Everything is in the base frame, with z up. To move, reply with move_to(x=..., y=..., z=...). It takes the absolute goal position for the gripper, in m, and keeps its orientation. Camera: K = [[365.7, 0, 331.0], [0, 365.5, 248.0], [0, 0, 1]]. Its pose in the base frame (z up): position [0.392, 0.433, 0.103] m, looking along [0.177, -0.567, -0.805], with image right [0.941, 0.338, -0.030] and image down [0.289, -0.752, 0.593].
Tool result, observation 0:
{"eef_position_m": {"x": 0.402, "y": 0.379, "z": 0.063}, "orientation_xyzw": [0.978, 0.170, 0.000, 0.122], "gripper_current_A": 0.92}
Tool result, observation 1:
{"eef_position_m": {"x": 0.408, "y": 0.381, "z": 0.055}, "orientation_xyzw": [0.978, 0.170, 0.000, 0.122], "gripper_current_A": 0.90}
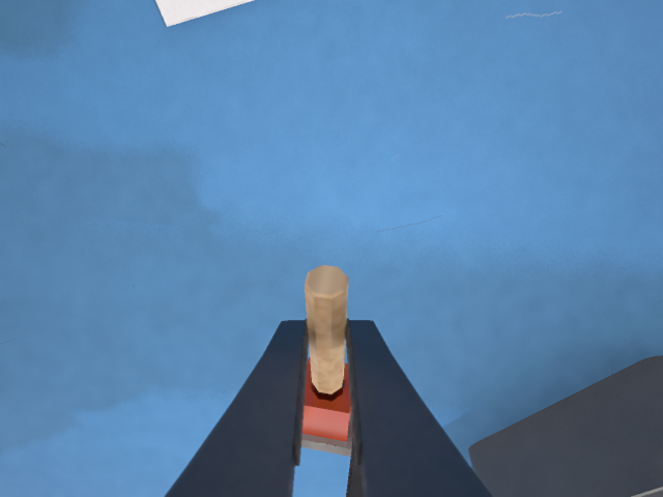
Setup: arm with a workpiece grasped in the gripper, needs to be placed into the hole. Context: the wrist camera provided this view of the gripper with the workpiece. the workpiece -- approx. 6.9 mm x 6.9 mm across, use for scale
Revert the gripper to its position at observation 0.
move_to(x=0.402, y=0.379, z=0.063)
